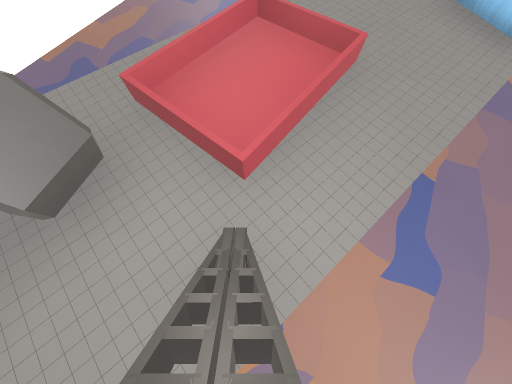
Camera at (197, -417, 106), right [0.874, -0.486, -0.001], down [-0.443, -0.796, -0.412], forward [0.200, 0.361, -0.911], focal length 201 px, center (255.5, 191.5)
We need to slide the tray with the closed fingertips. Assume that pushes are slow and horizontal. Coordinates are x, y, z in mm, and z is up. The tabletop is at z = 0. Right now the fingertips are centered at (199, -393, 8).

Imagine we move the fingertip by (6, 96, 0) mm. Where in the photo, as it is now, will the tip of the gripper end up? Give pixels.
(178, 102)

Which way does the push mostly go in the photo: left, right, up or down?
up

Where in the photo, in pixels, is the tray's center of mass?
(252, 72)

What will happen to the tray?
It slides, and turns clockwise by about 15° (seen from above).
